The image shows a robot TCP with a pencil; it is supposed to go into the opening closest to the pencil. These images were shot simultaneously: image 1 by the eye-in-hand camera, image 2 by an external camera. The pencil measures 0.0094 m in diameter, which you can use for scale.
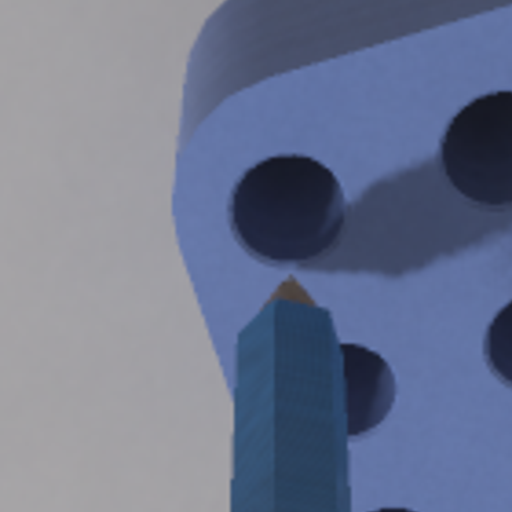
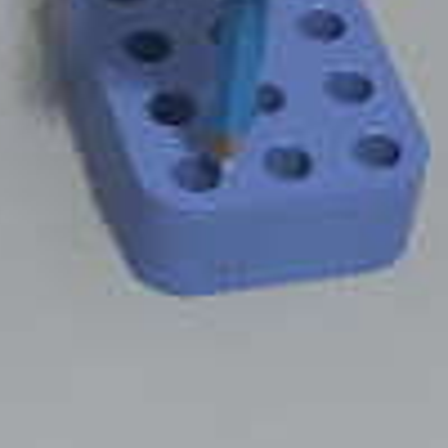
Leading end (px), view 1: (290, 279)
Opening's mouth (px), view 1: (289, 211)
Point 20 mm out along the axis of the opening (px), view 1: (289, 320)
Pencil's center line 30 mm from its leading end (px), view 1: (291, 451)
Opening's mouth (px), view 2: (196, 172)
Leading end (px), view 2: (225, 168)
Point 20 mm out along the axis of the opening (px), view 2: (206, 100)
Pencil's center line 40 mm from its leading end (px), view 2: (244, 18)
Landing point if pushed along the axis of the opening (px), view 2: (224, 174)
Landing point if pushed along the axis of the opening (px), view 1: (290, 270)
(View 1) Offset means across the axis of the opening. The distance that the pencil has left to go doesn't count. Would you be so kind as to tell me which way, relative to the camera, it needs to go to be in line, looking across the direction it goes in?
Toward the camera
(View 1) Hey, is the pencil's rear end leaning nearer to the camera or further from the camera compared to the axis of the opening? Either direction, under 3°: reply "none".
none
